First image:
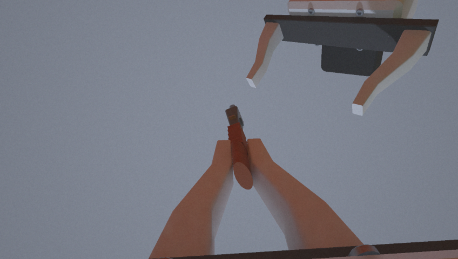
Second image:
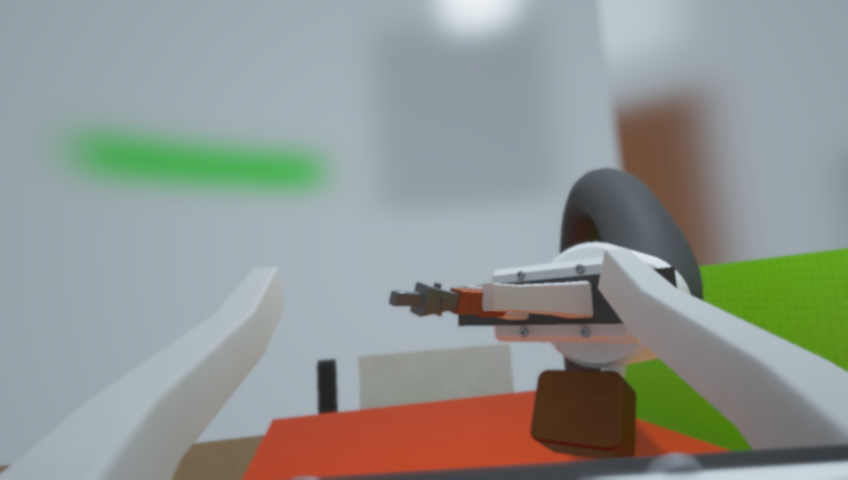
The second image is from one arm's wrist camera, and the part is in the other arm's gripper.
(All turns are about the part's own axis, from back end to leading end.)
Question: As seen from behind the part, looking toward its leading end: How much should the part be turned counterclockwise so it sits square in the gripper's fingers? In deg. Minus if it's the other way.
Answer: -20
